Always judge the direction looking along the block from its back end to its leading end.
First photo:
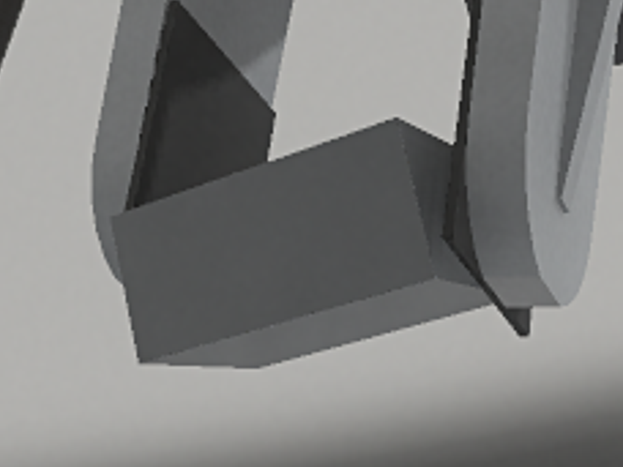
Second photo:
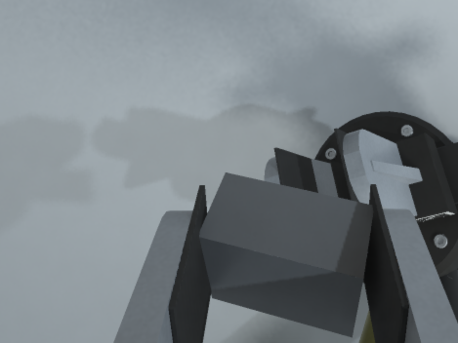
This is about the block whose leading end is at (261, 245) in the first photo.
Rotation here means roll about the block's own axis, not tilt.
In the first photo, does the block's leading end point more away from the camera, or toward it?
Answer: Toward
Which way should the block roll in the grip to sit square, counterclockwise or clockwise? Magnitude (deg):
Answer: Counterclockwise, 15°
